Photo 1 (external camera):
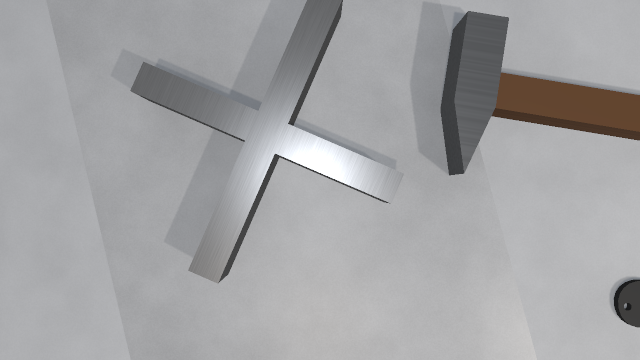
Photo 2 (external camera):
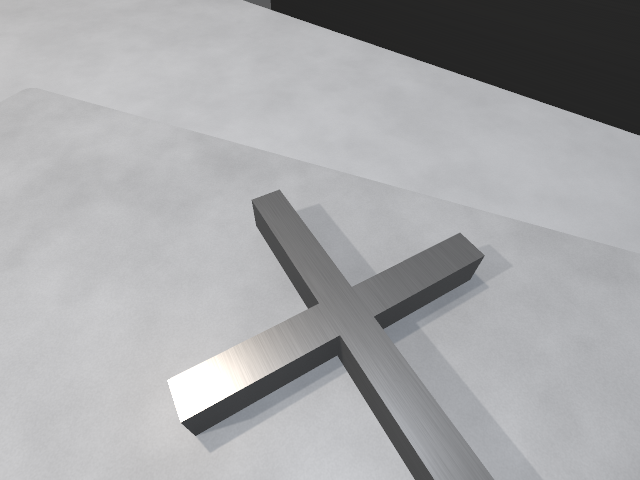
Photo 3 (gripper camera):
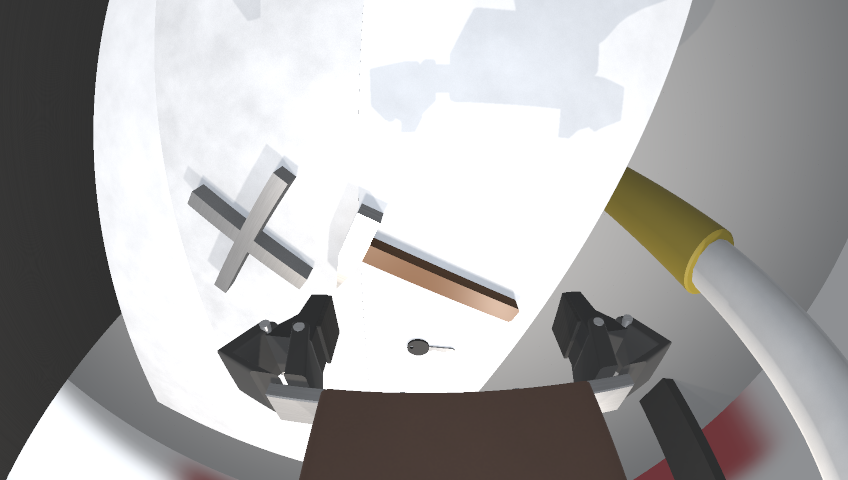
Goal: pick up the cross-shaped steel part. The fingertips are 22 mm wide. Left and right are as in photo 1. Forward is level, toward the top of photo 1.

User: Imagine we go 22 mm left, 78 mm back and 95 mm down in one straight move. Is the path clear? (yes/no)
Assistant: yes
